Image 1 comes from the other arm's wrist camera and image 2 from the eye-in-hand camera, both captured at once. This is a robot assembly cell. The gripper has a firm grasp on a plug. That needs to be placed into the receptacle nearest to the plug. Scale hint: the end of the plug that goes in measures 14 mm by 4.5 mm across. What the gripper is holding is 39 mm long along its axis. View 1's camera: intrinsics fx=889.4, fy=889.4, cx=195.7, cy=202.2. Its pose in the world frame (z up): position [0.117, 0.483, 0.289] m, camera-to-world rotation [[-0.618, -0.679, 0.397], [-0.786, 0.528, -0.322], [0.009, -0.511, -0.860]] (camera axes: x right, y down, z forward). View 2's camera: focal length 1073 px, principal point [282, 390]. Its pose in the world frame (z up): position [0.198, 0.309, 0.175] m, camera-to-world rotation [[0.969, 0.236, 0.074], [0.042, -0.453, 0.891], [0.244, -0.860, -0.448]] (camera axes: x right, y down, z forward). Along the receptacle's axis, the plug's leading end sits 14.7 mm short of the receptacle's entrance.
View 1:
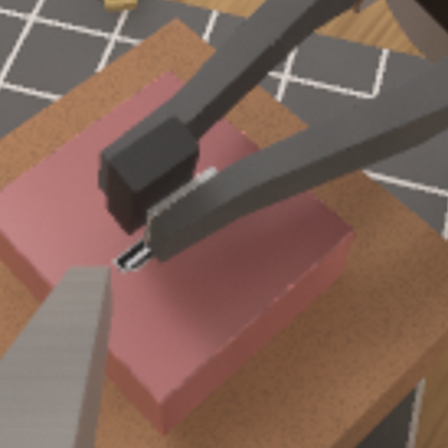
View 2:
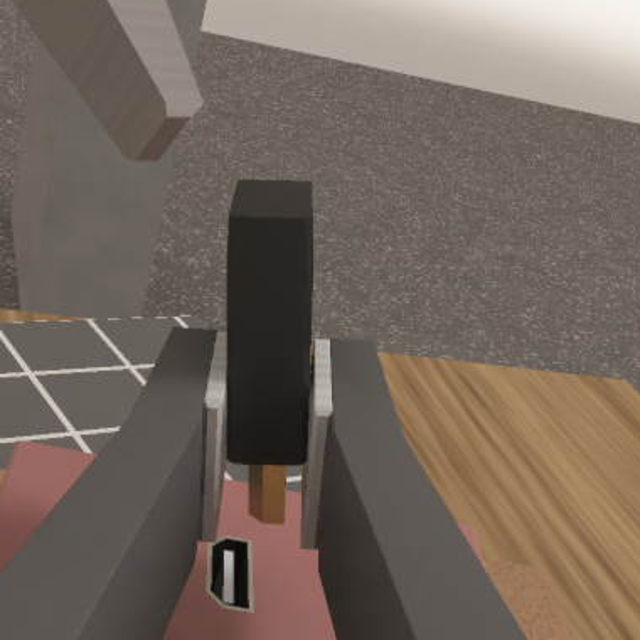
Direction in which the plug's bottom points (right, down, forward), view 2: [-0.02, 0.91, 0.41]
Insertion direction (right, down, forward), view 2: [-0.24, 0.86, 0.45]
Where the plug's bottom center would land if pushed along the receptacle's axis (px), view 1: [147, 240]
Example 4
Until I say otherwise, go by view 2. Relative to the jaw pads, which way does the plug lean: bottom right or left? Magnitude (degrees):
3° right
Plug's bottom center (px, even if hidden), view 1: [144, 211]
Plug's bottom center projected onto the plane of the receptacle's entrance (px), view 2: [241, 586]
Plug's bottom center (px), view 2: [267, 496]
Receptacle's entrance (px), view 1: [143, 251]
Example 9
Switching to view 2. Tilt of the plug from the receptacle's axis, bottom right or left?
Right
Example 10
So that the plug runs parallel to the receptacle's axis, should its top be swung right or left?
Right
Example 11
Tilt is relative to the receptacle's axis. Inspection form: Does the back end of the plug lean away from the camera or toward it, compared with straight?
The back end leans 2° away from the camera.
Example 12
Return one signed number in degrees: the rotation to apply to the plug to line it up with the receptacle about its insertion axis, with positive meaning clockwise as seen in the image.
-4
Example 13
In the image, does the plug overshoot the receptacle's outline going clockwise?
Yes.
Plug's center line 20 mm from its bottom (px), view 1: [149, 184]
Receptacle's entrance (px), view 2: [229, 571]
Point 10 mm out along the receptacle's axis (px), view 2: [246, 511]
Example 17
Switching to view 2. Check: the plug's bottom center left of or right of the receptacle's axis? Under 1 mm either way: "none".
Right
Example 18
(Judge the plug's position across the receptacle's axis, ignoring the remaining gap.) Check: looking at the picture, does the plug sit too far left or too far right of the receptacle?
Too far right
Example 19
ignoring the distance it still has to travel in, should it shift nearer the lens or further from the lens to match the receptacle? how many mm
further from the lens, 2.5 mm
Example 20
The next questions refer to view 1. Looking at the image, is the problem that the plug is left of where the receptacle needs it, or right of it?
It's right of it.
